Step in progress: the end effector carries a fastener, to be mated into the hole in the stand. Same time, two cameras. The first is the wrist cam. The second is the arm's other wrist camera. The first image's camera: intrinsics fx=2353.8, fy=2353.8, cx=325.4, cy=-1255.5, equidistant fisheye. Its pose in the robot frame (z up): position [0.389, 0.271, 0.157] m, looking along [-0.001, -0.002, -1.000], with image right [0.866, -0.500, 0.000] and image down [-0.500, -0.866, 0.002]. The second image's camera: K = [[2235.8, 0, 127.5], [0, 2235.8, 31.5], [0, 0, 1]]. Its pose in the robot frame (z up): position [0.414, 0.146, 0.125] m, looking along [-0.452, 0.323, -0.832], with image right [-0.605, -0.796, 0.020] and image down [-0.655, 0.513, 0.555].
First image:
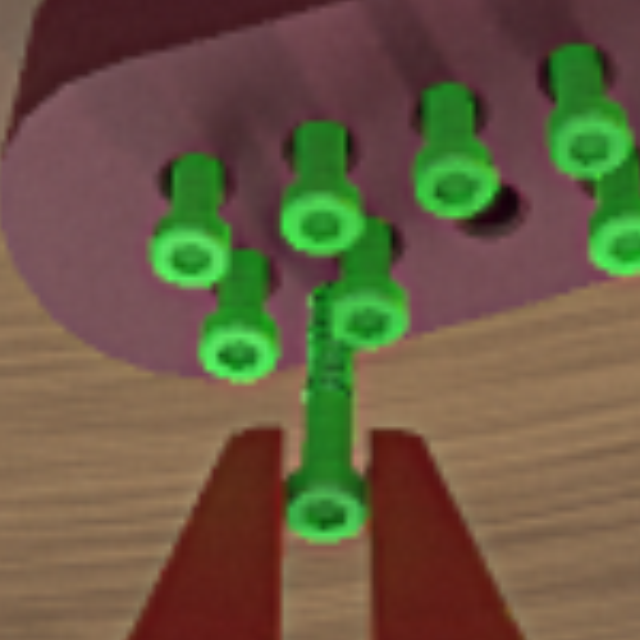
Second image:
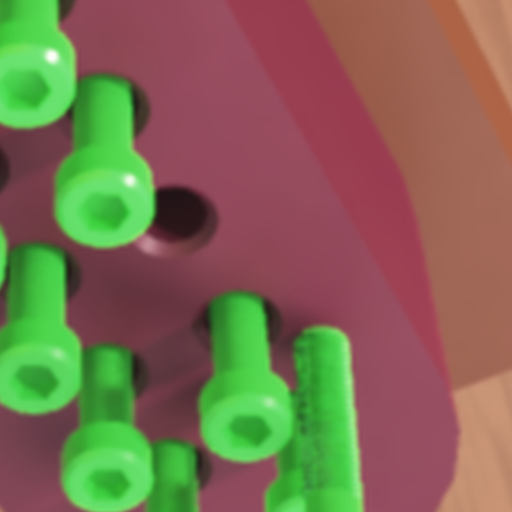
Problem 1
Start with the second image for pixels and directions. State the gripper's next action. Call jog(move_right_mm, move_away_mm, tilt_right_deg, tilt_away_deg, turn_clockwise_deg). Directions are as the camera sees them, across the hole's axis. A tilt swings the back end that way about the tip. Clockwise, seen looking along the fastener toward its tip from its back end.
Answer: jog(-7.3, -9.5, 2, -1, 0)
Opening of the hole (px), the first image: (490, 209)
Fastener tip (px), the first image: (333, 299)
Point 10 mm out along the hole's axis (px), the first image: (500, 303)
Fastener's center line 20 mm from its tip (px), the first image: (326, 491)
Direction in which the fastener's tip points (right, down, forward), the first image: [0.02, 0.04, 1.00]
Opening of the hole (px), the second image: (172, 221)
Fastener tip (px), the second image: (320, 345)
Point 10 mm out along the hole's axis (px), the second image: (179, 349)
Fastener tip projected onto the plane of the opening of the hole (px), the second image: (320, 343)
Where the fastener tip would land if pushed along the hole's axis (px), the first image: (333, 297)
